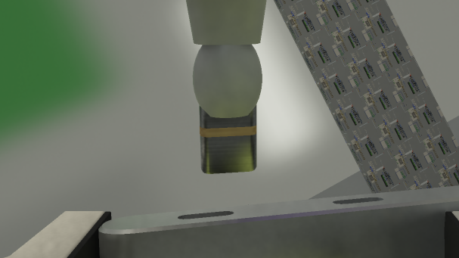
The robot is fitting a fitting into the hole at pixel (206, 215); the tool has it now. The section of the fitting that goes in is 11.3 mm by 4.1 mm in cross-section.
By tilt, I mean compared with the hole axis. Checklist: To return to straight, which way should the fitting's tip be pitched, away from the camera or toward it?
The tip should be pitched 16° toward the camera.
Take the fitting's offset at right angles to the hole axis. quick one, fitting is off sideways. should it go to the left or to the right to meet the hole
to the left
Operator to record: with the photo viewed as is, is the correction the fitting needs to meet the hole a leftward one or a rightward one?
Leftward
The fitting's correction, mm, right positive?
-5 mm
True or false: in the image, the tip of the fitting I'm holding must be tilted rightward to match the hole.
True
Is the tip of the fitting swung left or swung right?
It's swung left.
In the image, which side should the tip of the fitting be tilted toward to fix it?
Right
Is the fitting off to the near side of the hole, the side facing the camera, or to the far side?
near
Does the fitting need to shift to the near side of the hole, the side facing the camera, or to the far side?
far
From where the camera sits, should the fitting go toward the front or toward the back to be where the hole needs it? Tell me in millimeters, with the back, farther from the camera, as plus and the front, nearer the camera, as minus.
+15 mm
